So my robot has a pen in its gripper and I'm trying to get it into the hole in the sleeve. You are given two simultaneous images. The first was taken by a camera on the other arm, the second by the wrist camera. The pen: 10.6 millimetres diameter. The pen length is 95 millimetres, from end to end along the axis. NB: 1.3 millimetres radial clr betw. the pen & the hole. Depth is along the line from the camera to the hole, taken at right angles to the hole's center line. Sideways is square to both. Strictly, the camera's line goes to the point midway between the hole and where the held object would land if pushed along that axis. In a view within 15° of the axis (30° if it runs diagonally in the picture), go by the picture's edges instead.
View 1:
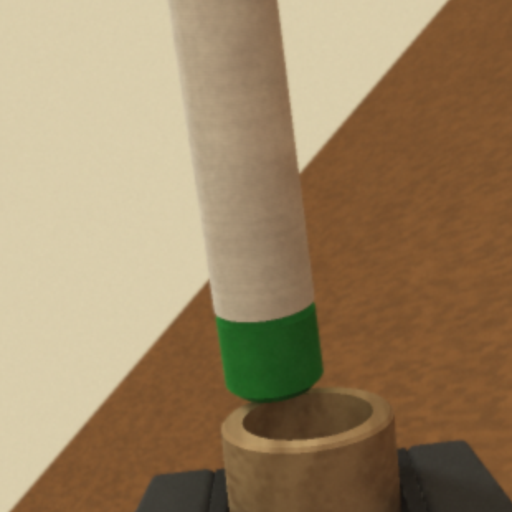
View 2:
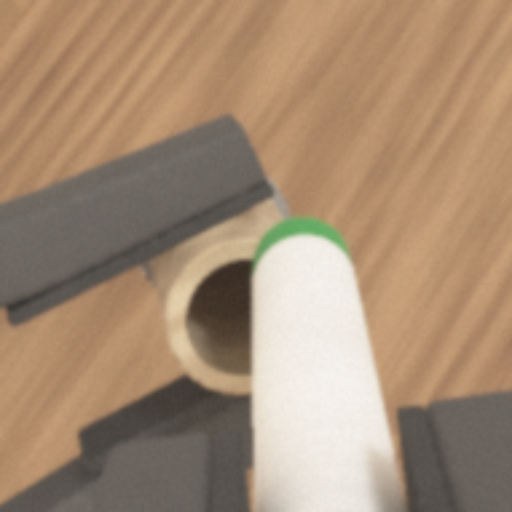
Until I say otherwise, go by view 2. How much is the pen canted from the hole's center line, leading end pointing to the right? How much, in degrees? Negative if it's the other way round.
6

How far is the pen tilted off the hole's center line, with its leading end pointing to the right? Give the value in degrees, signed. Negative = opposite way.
6

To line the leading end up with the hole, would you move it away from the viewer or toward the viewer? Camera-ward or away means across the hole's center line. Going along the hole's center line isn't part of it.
away

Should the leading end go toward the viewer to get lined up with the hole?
no

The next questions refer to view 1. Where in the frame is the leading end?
[275, 384]

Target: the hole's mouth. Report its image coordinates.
[307, 415]

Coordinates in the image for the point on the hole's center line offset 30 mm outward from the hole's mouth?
[281, 120]

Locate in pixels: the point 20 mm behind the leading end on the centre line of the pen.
[251, 207]

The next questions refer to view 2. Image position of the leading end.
[301, 261]

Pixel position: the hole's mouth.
[246, 317]

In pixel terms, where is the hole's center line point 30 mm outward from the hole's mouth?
[281, 406]

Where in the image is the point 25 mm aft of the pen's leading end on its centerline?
[309, 329]

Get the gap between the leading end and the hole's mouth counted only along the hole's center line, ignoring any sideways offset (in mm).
1

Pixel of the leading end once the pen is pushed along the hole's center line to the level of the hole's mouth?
[300, 259]

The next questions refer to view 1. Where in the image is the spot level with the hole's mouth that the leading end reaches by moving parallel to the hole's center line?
[276, 392]

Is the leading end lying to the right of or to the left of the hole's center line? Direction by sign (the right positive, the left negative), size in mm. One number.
-3
